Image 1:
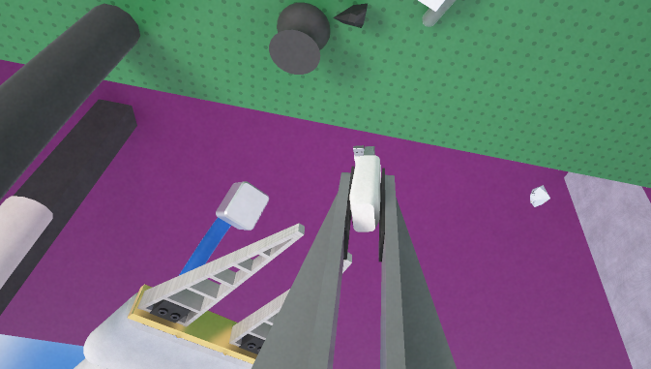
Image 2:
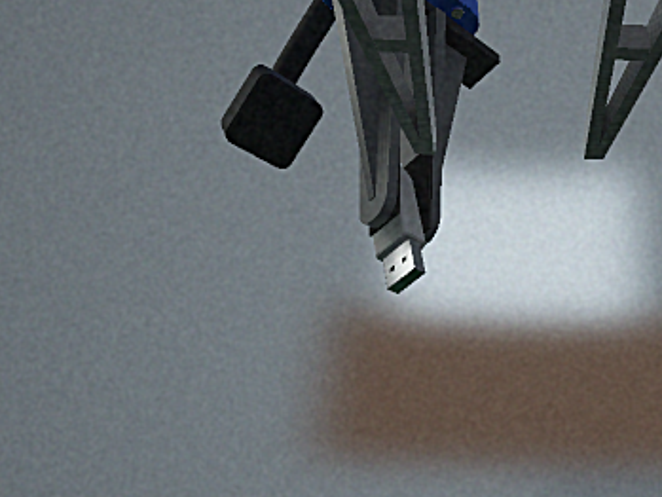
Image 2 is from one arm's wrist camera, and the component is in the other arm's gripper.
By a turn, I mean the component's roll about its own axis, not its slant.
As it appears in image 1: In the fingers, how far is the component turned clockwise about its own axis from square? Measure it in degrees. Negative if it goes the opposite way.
-7

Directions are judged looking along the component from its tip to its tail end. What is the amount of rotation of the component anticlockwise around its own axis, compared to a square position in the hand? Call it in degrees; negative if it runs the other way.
-7

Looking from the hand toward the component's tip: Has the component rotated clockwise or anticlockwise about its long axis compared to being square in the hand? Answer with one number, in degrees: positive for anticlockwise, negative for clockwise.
+7
